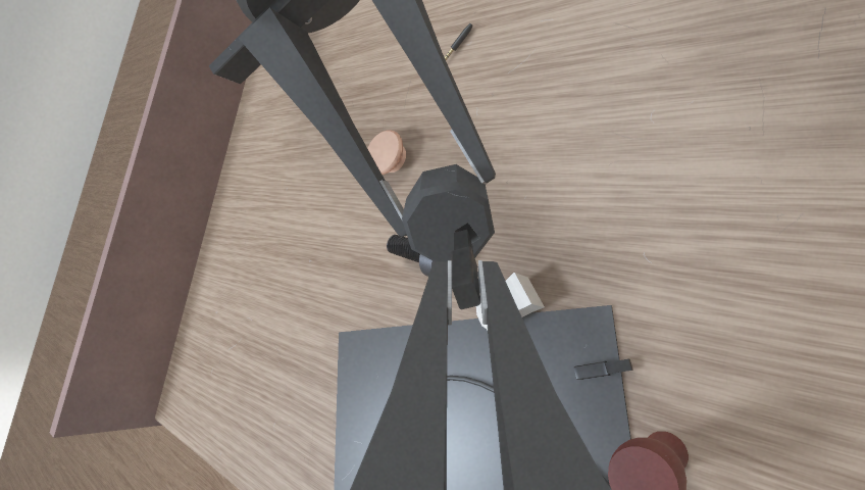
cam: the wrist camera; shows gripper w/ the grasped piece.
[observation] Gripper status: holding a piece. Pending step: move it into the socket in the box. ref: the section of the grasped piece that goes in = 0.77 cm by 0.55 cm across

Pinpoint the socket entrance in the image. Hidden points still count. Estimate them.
(467, 234)
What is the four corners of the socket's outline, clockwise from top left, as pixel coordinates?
(454, 231), (467, 222), (479, 238), (466, 246)
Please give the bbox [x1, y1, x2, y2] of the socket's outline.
[454, 222, 479, 246]
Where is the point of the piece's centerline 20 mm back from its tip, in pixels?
(464, 265)
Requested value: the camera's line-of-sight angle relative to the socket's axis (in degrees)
28°
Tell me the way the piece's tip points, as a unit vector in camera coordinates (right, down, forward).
[0.04, -0.49, 0.87]
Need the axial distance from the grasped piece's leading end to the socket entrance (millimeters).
5.8 mm
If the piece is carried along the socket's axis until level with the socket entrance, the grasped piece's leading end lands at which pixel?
(462, 232)
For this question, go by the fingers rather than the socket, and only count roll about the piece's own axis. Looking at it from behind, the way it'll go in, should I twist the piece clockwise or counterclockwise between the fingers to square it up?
clockwise
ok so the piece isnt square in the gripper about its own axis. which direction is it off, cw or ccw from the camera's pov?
ccw
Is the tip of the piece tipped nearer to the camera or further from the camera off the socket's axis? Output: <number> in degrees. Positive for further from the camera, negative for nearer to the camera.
0
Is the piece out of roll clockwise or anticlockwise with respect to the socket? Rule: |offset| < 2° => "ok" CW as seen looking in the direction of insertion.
clockwise
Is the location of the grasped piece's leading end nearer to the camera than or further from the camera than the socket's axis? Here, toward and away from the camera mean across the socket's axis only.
nearer
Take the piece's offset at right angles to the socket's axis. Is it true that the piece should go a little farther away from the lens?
Yes
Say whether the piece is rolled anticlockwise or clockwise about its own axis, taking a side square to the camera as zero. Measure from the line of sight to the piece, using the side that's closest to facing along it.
anticlockwise
